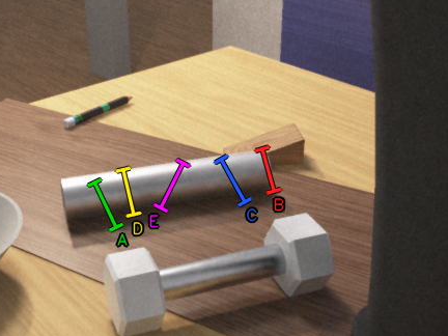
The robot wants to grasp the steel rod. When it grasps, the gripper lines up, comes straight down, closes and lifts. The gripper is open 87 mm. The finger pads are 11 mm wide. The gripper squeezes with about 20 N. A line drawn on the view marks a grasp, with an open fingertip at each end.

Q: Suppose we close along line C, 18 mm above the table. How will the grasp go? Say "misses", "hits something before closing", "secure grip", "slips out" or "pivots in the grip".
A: pivots in the grip
